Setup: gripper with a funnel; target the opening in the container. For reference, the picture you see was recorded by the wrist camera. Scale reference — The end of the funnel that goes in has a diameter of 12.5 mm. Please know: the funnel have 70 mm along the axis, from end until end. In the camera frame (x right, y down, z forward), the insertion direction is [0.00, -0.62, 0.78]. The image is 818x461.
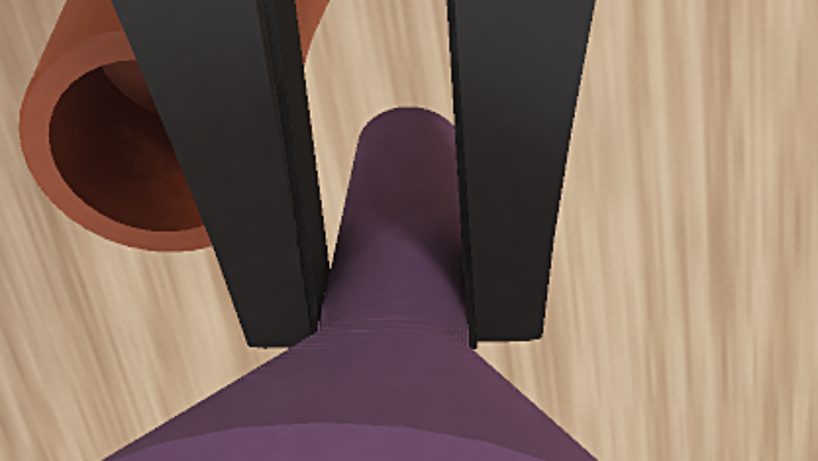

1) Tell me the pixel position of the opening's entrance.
(152, 149)
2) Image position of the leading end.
(410, 151)
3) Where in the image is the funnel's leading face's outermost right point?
(463, 161)
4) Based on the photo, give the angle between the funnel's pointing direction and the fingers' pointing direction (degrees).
93°
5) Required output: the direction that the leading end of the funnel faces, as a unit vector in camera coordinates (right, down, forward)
[0.01, -0.66, 0.75]
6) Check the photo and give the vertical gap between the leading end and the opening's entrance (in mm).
1 mm
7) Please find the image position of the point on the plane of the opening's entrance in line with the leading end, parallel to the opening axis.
(411, 142)
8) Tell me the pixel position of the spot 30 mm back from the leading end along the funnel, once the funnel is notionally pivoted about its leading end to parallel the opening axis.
(394, 364)
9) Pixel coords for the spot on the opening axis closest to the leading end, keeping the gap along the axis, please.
(150, 157)
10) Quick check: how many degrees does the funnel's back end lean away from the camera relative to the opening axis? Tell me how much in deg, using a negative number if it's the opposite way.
3
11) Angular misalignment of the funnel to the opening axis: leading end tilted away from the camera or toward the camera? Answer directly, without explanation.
toward
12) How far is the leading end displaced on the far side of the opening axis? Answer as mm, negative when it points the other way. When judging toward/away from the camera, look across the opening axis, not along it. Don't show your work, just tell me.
-7
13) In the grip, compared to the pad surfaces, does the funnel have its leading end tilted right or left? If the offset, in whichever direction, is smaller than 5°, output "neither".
neither
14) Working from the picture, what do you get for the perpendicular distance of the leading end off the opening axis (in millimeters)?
24 mm
